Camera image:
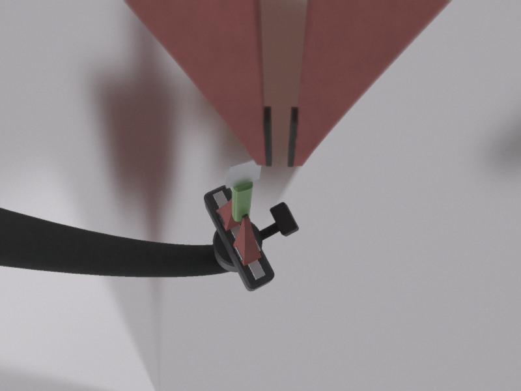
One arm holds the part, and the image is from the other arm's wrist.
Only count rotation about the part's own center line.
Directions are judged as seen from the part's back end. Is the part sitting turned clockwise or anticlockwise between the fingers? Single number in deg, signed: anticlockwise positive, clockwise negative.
9
